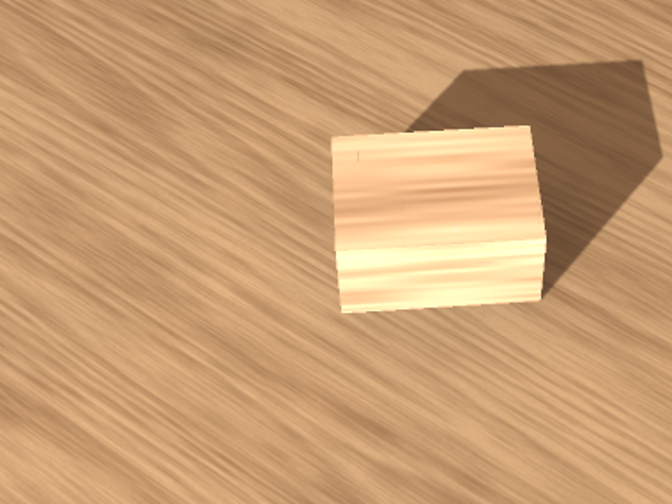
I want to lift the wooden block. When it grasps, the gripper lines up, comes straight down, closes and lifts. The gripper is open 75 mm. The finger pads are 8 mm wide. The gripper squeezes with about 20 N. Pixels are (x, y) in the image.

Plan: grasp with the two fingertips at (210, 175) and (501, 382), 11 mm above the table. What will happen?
It slips out as the fingers close.
